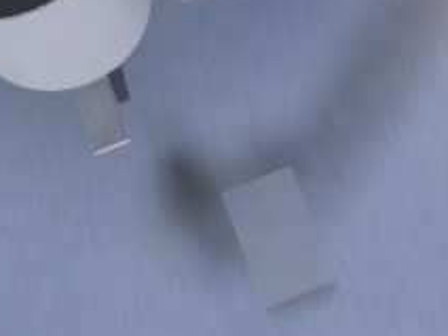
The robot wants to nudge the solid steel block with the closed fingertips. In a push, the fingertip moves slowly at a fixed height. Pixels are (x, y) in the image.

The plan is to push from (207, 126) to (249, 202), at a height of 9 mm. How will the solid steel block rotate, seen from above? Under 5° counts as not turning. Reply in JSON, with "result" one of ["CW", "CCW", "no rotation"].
{"result": "no rotation"}
